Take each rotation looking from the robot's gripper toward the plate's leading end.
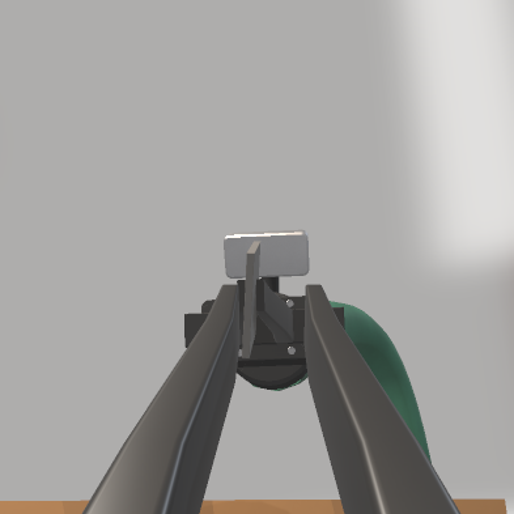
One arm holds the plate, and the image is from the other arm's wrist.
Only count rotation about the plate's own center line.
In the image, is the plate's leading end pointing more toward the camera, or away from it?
toward

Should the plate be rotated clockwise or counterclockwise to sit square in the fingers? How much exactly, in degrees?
clockwise, 6°
